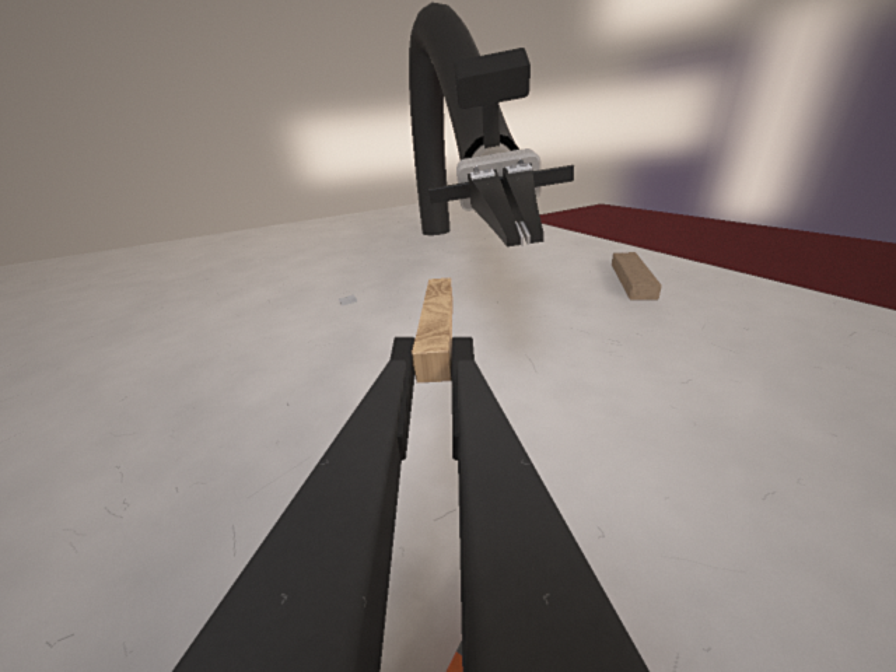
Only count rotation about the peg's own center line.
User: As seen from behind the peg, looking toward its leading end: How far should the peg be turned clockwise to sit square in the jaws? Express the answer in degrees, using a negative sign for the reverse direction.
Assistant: 5
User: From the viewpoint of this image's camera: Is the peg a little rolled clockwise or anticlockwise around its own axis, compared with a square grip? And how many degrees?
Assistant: 5° anticlockwise
